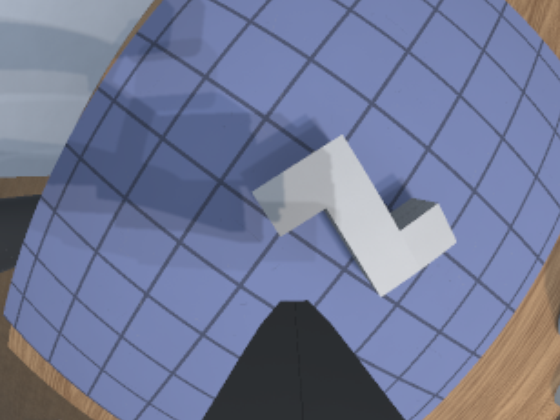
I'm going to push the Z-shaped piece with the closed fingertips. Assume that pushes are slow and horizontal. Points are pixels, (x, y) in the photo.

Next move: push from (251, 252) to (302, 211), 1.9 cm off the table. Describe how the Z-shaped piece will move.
It slides, and turns clockwise by about 15° (seen from above).
